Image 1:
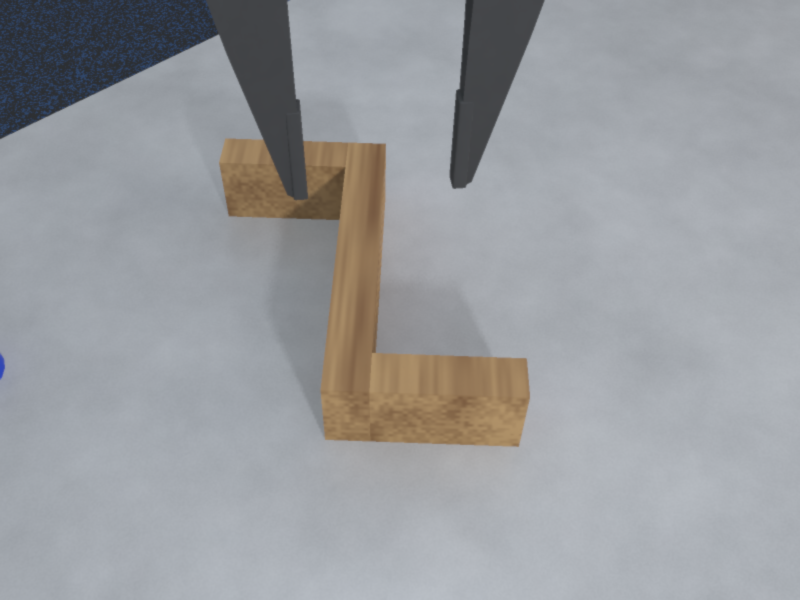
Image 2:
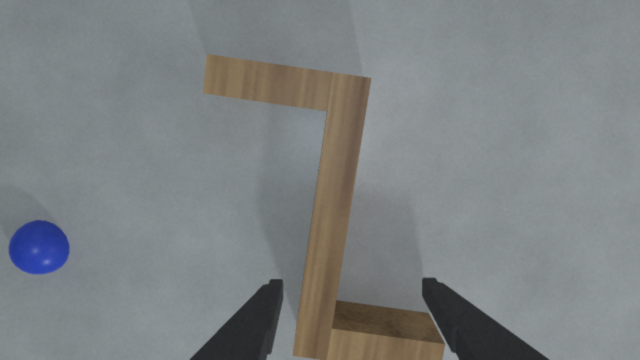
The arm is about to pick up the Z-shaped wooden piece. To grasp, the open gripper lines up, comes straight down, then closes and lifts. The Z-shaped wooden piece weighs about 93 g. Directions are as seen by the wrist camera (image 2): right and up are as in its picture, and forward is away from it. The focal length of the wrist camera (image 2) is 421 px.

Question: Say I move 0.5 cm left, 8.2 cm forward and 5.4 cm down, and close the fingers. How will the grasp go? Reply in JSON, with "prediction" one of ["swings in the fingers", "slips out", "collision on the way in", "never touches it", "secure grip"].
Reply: {"prediction": "collision on the way in"}

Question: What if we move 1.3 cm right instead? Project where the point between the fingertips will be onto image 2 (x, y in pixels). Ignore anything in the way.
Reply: (385, 287)

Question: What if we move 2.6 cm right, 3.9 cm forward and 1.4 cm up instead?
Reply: (400, 237)
